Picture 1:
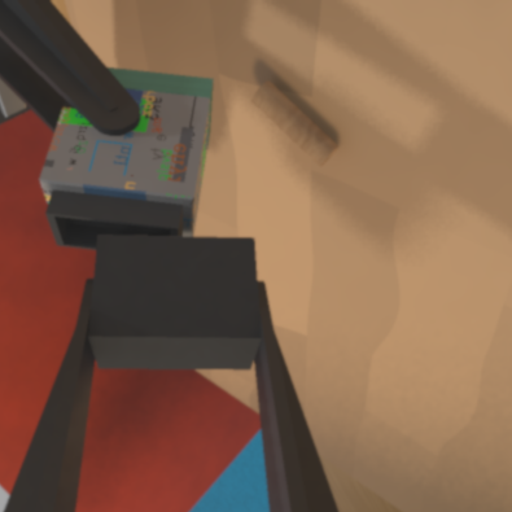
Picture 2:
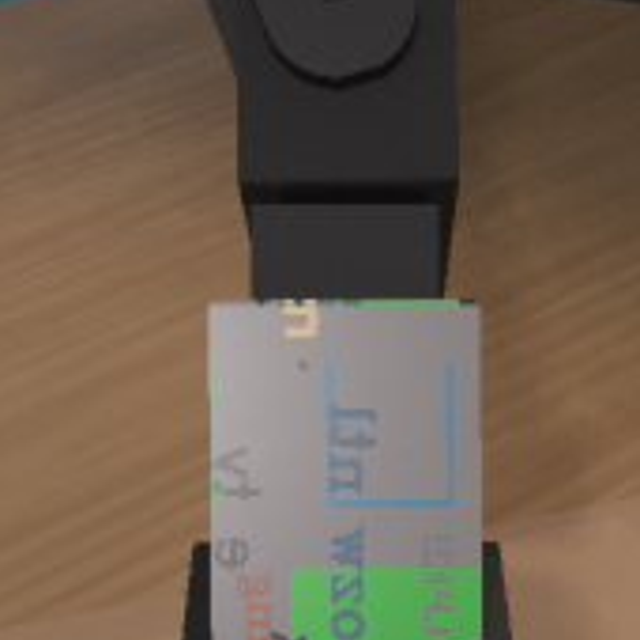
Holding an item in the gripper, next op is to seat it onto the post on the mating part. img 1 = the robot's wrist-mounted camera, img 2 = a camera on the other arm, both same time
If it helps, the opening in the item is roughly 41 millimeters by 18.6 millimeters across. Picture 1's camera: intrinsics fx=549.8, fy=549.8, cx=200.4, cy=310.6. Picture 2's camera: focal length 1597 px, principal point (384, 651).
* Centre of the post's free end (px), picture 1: (114, 237)
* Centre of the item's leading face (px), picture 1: (176, 257)
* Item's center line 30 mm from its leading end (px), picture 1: (175, 347)
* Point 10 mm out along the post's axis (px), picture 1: (108, 265)
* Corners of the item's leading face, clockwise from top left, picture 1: (97, 234), (254, 236), (245, 277), (106, 275)
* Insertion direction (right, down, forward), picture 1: [0.12, -0.88, 0.46]
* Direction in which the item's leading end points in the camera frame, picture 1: [-0.01, -0.89, 0.46]
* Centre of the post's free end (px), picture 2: (344, 256)
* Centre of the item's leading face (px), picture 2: (351, 262)
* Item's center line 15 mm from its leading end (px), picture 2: (349, 135)
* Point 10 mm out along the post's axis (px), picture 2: (343, 157)
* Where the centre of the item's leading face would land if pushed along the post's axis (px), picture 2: (351, 296)
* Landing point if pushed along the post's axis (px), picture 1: (178, 246)
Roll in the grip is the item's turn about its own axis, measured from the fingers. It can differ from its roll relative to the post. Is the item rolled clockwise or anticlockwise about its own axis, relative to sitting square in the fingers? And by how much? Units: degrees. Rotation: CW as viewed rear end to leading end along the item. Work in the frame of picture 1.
0°
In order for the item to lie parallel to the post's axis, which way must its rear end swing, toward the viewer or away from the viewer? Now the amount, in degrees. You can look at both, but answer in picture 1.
Away, 2°
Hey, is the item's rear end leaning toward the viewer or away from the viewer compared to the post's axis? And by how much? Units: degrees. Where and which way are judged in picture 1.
Toward, 2°
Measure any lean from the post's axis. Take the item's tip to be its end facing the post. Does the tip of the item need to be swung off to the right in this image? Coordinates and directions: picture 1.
Yes.
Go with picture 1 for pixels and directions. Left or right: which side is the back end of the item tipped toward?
Right
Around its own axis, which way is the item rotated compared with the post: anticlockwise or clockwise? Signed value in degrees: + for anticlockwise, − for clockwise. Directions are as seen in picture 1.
-1
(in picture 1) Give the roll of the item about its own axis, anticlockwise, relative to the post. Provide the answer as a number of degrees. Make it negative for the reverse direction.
-1
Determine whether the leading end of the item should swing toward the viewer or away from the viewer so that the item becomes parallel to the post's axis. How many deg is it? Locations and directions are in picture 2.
Away, 7°
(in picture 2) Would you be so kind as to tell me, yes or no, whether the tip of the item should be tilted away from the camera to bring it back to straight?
Yes
